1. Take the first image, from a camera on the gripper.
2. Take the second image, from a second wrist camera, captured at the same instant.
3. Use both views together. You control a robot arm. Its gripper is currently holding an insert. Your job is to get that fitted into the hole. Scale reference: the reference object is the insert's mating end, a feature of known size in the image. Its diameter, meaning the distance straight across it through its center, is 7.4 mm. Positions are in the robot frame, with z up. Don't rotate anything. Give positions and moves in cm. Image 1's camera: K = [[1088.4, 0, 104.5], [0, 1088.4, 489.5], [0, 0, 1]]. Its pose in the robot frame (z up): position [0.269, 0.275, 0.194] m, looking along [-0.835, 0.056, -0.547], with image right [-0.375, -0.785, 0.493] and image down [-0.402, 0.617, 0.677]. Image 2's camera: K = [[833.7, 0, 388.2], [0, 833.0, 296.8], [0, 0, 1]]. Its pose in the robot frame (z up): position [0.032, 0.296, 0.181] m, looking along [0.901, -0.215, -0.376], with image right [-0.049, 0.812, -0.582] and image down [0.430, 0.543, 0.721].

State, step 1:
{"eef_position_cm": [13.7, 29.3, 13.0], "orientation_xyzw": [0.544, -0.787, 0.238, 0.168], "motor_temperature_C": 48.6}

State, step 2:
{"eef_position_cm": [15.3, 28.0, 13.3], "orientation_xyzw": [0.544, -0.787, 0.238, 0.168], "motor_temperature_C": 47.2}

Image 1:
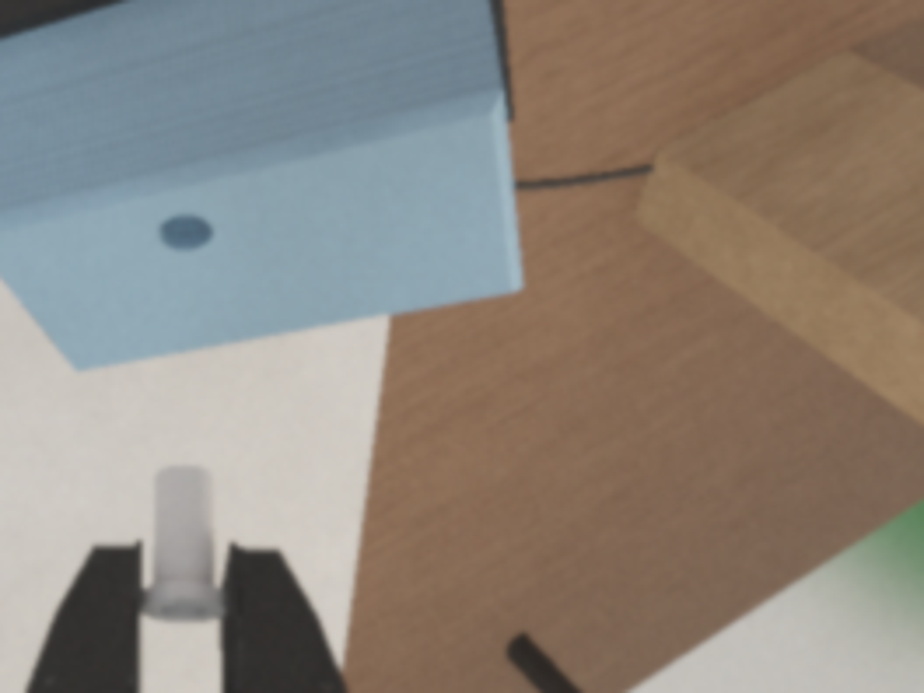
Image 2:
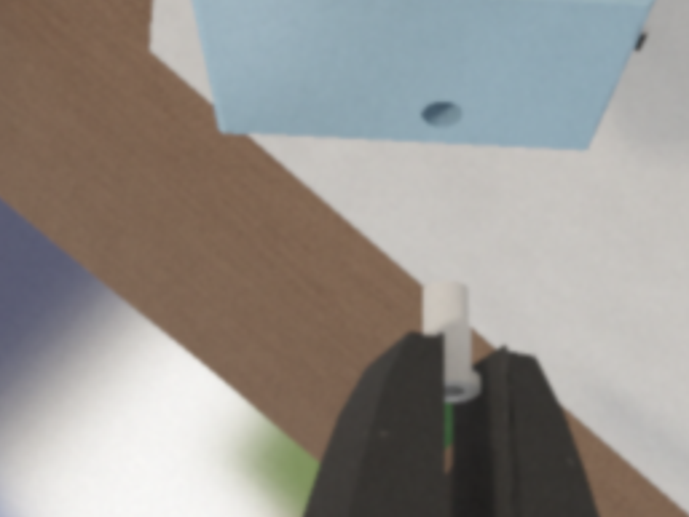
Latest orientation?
[0.544, -0.787, 0.238, 0.168]

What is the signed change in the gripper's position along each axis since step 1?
[1.6, -1.3, 0.3]
